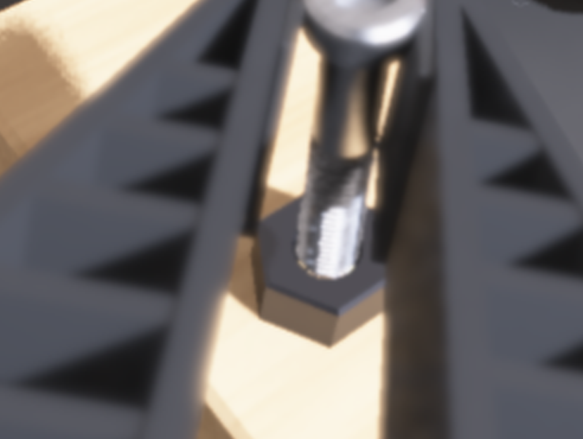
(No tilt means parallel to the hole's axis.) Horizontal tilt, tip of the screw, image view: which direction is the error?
Right

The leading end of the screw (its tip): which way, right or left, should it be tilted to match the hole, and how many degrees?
Left, 3°

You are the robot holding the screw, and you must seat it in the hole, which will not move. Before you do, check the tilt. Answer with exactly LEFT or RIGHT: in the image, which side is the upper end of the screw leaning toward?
LEFT

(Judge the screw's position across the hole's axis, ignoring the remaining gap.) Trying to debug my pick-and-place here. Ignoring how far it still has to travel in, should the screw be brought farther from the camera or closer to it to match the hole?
Farther

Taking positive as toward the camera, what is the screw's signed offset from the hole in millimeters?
+5.0 mm
